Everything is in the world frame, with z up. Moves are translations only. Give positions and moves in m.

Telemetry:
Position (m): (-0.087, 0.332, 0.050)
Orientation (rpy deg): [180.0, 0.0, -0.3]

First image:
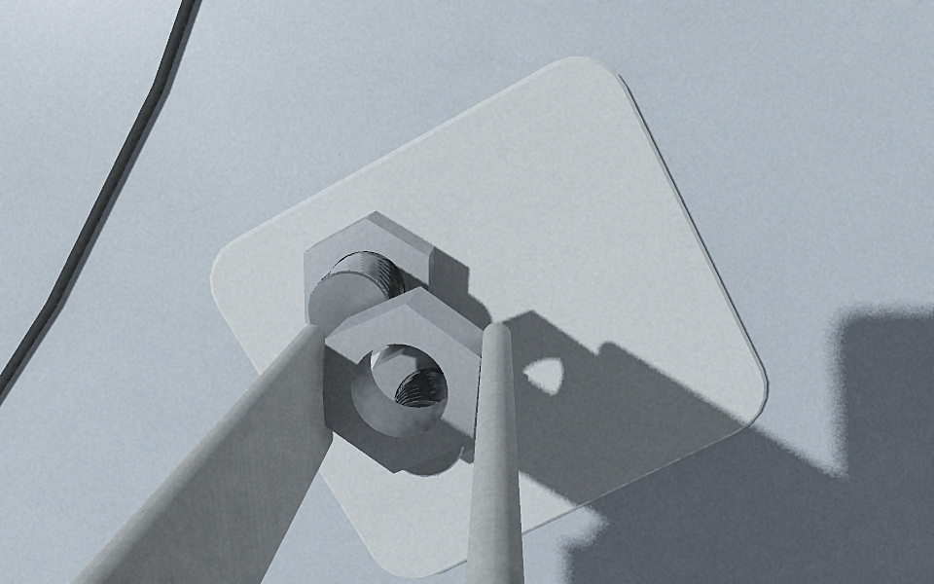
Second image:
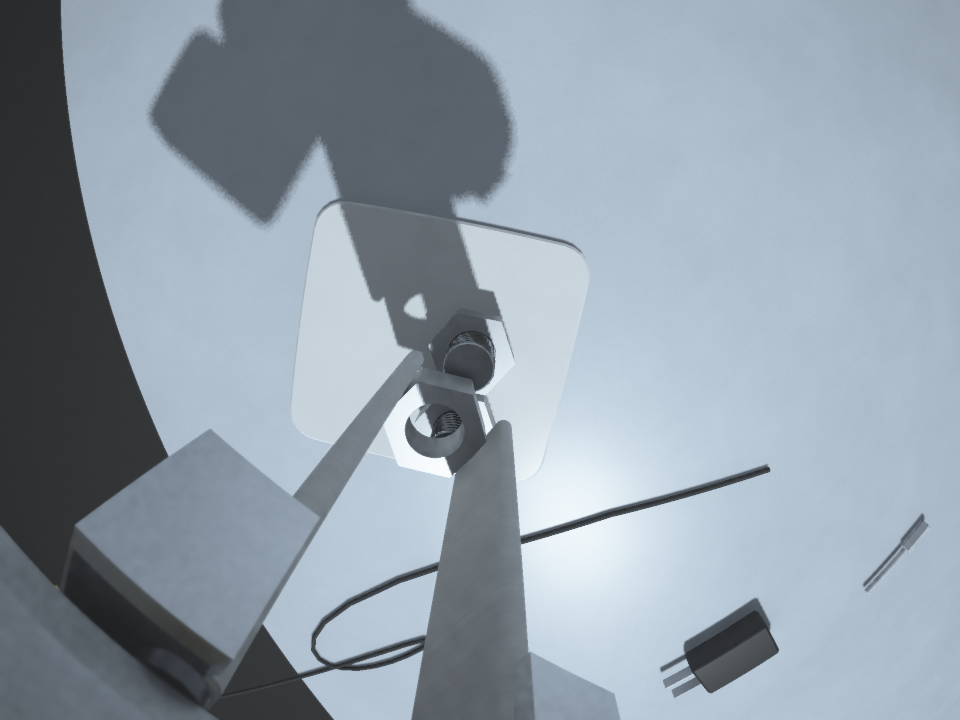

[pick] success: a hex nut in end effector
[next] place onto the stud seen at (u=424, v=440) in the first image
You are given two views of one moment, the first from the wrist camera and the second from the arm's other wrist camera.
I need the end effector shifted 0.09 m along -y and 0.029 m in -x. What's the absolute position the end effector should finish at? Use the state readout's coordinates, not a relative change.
(-0.116, 0.242, 0.050)
